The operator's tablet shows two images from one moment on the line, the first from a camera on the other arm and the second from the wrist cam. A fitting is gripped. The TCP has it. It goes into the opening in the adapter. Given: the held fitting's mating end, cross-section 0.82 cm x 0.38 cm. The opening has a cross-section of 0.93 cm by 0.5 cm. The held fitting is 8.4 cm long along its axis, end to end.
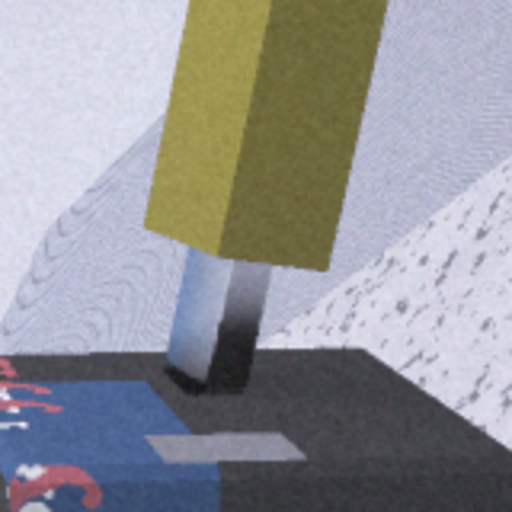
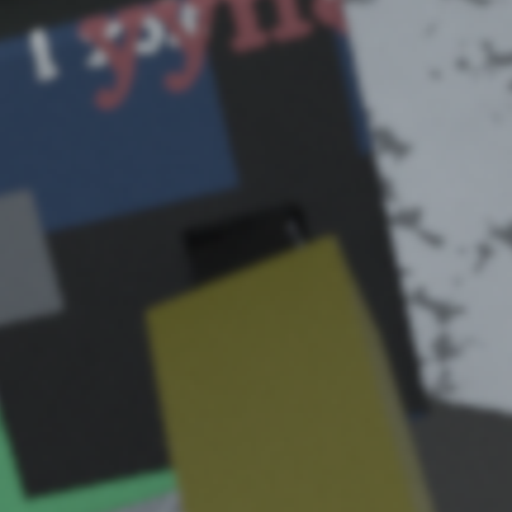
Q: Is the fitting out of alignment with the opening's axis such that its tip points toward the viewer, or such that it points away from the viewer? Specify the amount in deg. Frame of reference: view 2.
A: 10° toward

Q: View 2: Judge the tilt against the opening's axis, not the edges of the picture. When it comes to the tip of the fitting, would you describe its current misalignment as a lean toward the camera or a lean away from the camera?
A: Toward

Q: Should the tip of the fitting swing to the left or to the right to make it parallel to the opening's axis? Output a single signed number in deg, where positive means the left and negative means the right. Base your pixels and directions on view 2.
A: -4

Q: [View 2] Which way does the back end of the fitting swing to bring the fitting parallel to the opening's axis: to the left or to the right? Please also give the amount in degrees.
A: 4° left

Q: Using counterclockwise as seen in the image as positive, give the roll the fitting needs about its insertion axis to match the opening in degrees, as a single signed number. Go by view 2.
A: -10

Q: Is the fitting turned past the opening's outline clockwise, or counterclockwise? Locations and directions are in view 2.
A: counterclockwise

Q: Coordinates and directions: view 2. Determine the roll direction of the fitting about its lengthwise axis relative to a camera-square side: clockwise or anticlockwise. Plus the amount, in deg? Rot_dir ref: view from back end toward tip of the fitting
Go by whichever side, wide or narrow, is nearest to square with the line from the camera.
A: 10° anticlockwise

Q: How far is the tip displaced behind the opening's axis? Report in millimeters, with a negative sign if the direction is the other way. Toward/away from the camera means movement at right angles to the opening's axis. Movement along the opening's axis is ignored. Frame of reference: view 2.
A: 0
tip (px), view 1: [204, 374]
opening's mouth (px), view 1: [201, 380]
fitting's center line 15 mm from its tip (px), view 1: [241, 200]
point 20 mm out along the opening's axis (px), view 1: [212, 145]
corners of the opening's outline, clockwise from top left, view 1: [158, 366], [215, 365], [247, 394], [187, 396]
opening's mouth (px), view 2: [247, 243]
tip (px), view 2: [244, 248]
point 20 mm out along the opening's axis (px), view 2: [259, 348]
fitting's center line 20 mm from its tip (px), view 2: [279, 393]
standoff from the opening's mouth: 1 mm
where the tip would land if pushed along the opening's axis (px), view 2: [244, 246]
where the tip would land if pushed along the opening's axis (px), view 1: [204, 380]
